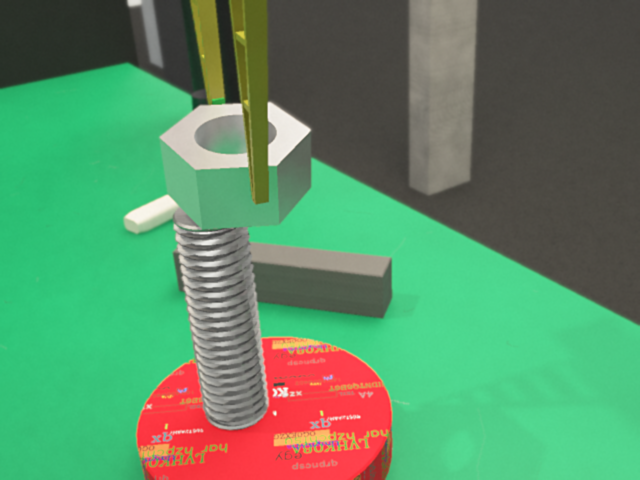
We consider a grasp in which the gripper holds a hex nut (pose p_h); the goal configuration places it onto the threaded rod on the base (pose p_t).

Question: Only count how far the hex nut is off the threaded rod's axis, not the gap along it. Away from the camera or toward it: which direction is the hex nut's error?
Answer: Toward the camera.

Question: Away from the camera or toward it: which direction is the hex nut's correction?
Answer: Away from the camera.

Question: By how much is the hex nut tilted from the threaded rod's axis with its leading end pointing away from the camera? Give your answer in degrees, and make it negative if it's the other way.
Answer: 9

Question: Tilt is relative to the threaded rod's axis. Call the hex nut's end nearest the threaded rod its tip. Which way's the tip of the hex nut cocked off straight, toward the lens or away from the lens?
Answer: Away

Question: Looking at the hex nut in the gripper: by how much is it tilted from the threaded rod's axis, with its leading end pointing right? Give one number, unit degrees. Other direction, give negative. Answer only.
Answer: -2

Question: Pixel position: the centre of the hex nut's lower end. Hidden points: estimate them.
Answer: (240, 191)

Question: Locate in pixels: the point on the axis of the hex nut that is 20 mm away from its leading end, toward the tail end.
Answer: (235, 134)

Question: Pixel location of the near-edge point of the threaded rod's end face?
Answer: (210, 226)

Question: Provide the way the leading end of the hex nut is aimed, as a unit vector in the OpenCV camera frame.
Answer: [0.00, 0.80, 0.60]

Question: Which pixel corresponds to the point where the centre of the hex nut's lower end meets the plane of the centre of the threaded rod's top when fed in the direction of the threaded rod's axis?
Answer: (242, 209)
